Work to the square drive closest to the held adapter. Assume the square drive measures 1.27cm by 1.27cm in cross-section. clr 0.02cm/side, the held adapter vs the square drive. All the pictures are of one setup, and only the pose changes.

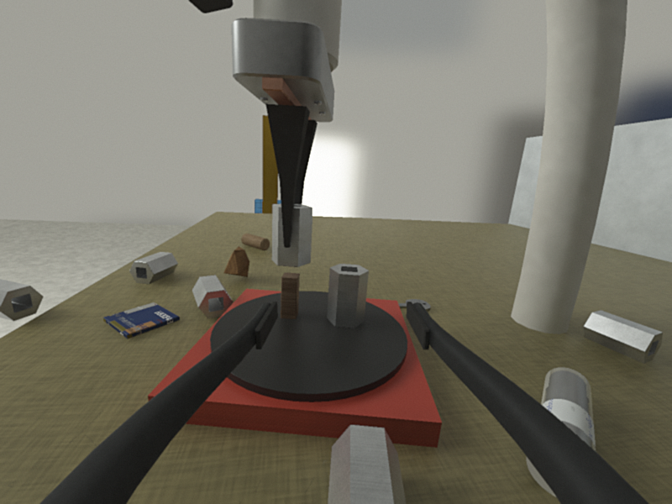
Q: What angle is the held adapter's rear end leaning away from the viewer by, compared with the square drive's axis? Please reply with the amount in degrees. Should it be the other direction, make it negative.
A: 0

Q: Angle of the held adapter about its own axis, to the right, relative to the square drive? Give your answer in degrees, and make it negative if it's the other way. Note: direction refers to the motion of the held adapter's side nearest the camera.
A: 0

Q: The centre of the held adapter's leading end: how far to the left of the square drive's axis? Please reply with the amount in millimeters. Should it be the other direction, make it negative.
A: 0.0

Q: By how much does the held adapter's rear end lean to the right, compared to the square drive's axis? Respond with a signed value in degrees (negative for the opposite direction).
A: 0

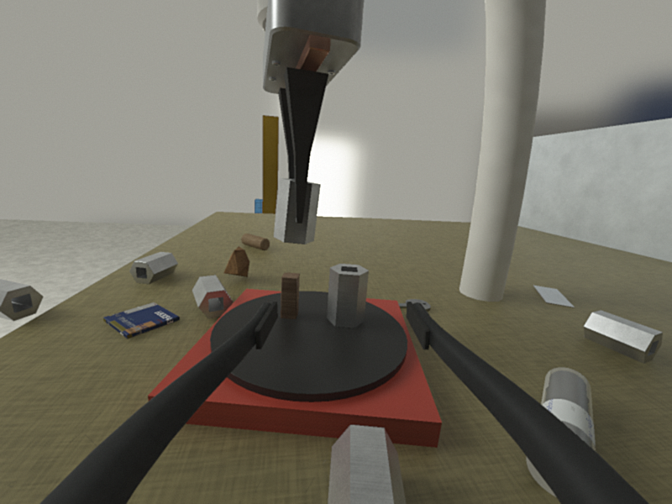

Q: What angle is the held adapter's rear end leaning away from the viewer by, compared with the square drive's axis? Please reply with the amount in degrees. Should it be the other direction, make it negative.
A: -1

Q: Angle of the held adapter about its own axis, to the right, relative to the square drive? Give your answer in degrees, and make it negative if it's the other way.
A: +12

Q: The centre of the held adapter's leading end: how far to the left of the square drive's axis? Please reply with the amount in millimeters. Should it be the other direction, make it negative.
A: -1.7

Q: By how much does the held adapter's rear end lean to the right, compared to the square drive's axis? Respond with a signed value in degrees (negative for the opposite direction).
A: +4
